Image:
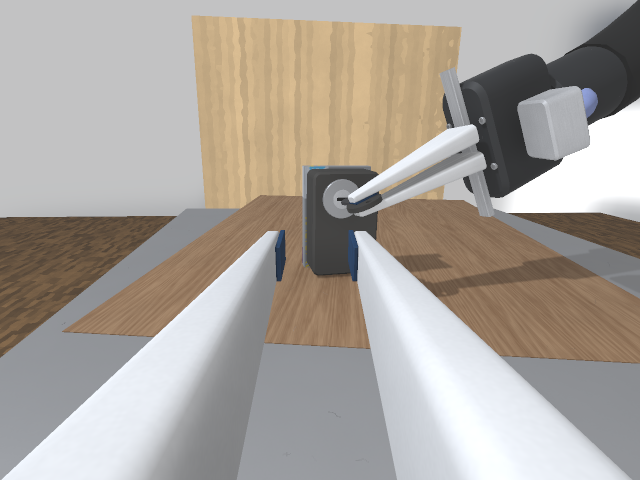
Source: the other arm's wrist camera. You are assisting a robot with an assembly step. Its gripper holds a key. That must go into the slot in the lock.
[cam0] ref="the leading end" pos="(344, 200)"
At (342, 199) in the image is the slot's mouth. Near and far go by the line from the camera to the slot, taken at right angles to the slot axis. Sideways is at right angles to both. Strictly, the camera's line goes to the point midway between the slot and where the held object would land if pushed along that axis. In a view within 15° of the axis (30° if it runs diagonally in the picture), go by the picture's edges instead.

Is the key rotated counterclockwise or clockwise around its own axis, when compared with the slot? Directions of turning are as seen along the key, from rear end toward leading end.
Counterclockwise
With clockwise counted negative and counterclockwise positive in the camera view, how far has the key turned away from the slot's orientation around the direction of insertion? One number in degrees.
+23.1°
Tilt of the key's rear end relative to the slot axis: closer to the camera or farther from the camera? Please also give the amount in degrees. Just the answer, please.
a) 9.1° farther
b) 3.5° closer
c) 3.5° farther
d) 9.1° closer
c
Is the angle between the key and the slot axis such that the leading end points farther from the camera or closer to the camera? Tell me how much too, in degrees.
3.5° closer
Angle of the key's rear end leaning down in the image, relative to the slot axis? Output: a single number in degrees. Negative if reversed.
-9.4
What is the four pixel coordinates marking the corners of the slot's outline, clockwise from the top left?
(336, 197), (348, 197), (348, 200), (336, 201)
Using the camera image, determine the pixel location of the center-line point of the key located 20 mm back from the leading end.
(356, 202)
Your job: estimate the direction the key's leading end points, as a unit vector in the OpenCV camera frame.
[-0.34, -0.16, 0.93]
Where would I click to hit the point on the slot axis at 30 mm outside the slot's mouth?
(354, 206)
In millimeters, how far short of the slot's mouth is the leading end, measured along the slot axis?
5.7 mm
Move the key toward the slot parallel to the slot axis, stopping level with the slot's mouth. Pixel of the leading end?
(342, 199)
